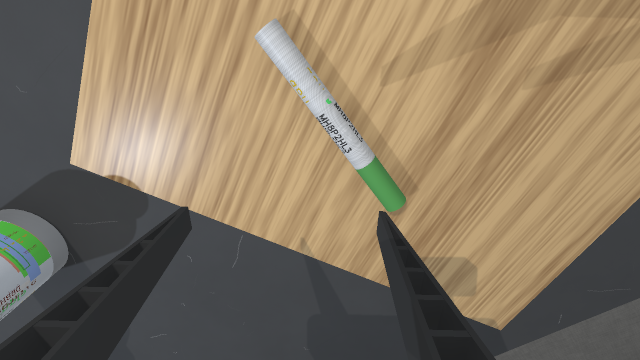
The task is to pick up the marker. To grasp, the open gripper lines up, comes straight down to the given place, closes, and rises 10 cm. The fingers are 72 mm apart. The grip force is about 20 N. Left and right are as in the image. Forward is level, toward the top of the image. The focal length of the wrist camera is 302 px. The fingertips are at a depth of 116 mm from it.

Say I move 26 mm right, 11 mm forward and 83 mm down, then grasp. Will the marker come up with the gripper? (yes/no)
no
